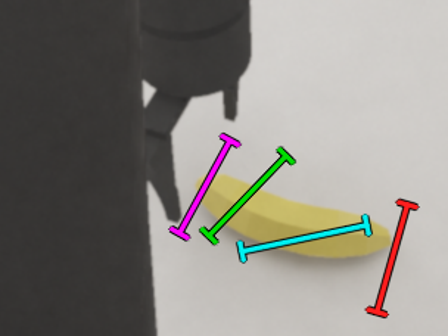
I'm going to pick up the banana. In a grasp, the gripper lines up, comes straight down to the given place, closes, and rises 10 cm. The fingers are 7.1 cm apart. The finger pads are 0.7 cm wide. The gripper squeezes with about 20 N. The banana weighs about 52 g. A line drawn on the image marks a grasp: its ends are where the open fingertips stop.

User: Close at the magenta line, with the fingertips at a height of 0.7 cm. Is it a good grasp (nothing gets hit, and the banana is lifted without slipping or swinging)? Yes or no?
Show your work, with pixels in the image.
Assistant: Open fingertips: (179, 233) and (230, 140)
Way in: clear.
The fingers overlap it by 1.0 cm from their tips.
They meet a corner or a slope.
That's too steep for friction to hold.
Answer: No
